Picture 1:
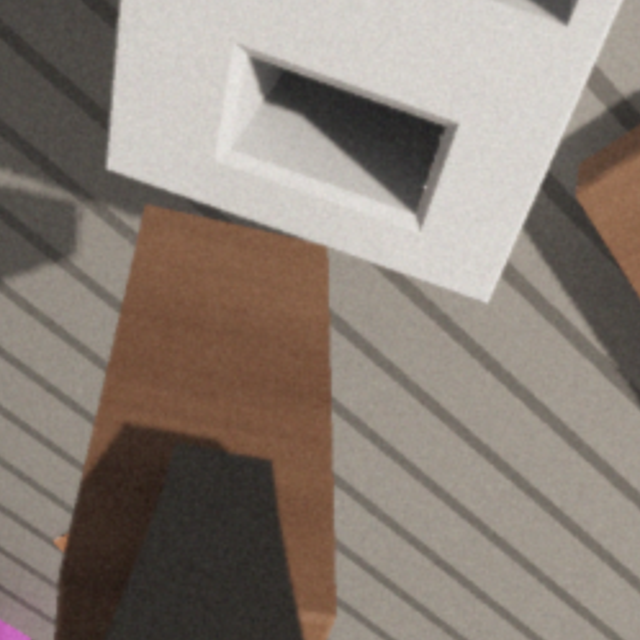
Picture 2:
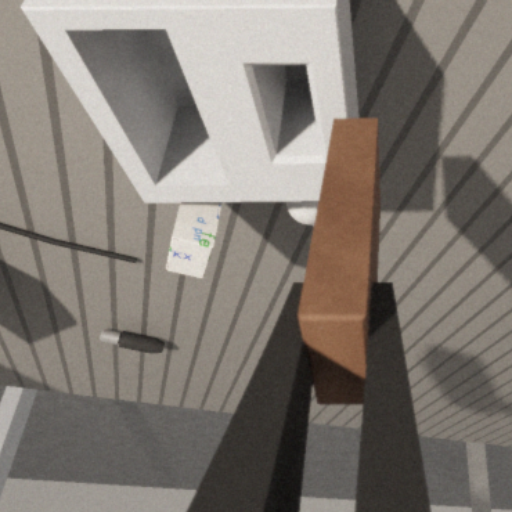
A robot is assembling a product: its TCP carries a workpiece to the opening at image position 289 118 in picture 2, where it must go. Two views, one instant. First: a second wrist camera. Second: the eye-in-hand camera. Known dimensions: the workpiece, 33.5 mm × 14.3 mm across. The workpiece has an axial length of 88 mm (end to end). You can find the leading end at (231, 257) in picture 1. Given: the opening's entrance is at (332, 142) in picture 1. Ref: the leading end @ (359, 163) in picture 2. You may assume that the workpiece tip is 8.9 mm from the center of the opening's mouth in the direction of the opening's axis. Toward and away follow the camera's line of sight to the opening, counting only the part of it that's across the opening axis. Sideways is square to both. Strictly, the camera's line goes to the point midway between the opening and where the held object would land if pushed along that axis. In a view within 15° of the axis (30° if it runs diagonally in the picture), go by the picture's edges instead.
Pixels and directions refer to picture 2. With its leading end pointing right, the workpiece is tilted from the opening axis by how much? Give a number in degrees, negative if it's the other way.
3
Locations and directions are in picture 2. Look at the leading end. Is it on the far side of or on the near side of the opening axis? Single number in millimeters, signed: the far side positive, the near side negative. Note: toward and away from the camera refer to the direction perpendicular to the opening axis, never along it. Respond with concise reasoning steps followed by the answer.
Picture 2: leading end at (359, 163), opening at (289, 118)
Picture 1: leading end at (231, 257), opening at (332, 142)
Let g be the gap along the axis, d the offset away from picture 2's camera, and s the offset to the right in picture 2
s ≈ 24.5 mm
In picture 2 it looks 9.6 mm out along the axis: 0.65 g + 0.76 d - 0.08 s = 9.6
In picture 1 it looks -6.6 mm across the axis (right is positive): -1.0 d + 0.03 s = -6.6
Solving: g = 9.2 mm, d = 7.3 mm
Answer: 7.3
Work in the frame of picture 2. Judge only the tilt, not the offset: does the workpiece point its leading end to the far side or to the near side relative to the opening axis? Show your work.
Leading end at (359, 163)
50 mm back along its center line: (349, 258)
If it were straight, that would be at (355, 284)
The difference has a component of 21.7 px to the near side
At about 1.97 px/mm, that's 21.7 / 1.97 = 11.0 mm
Its tail end leans asin(11.0 / 50) = 13° that way, so its leading end points to the far side
Answer: far side
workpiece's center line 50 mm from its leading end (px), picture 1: (213, 433)
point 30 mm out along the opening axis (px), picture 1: (291, 220)
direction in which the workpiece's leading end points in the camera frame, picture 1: [0.00, -0.75, 0.67]
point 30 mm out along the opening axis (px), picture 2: (281, 185)
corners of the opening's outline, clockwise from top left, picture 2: (250, 69), (306, 68), (321, 159), (275, 159)
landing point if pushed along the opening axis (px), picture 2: (359, 145)
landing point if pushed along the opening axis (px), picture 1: (244, 235)
